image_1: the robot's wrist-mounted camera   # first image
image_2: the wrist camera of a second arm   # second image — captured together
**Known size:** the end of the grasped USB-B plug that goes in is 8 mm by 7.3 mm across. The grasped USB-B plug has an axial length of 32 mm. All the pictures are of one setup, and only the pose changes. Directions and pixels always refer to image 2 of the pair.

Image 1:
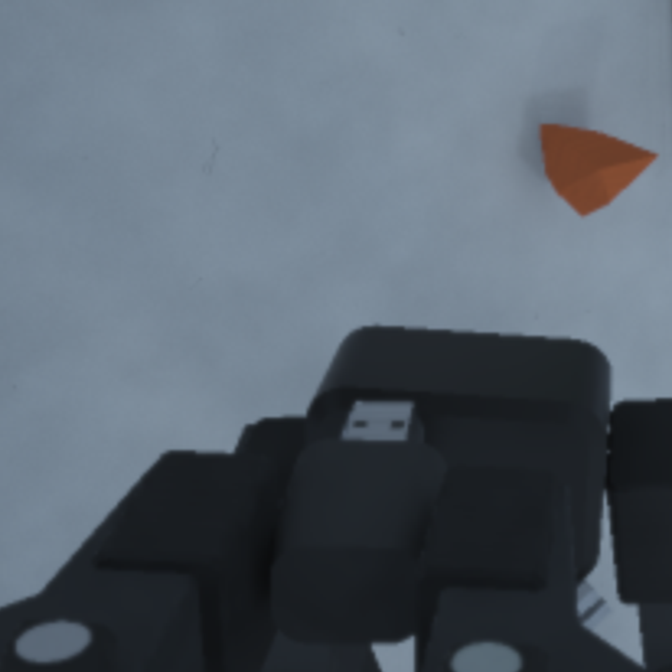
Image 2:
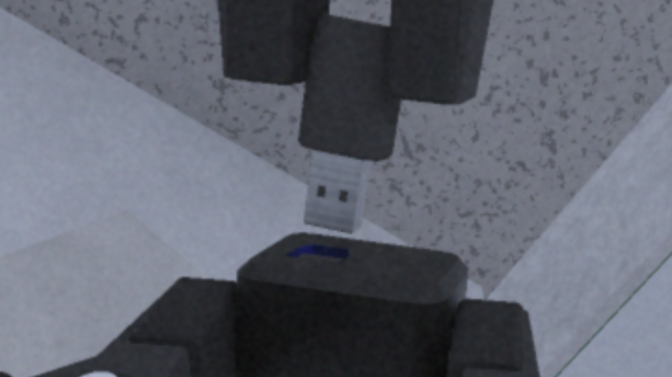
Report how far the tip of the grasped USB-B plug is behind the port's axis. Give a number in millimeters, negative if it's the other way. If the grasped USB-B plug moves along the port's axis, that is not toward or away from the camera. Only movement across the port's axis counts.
8.1

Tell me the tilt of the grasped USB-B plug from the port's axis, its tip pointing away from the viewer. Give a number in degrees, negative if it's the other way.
-1
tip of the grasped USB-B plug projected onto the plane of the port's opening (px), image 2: [334, 238]
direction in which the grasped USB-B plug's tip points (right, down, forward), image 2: [-0.19, 0.96, 0.22]

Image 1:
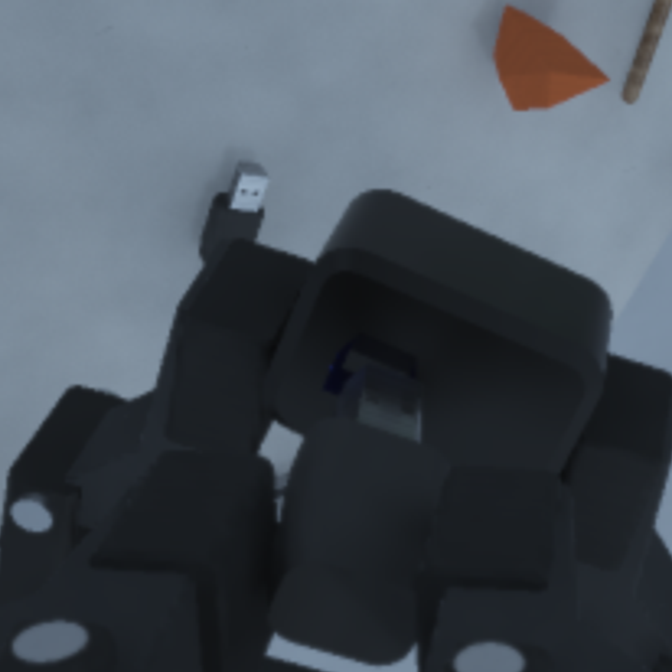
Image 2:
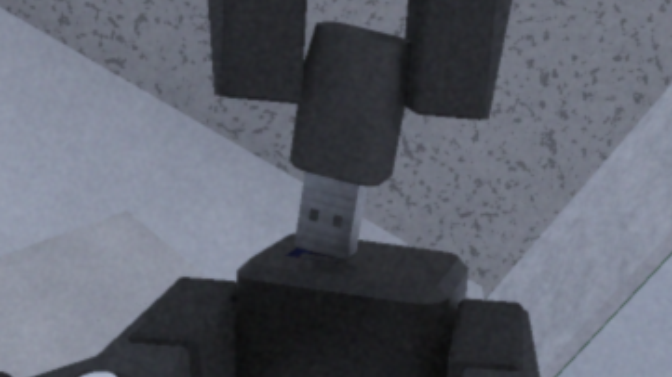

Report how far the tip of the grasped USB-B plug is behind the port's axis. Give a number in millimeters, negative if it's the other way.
-1.8

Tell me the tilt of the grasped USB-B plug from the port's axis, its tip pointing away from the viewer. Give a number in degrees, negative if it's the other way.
5
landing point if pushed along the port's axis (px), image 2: [328, 256]
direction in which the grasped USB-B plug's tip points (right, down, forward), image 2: [-0.22, 0.92, 0.31]
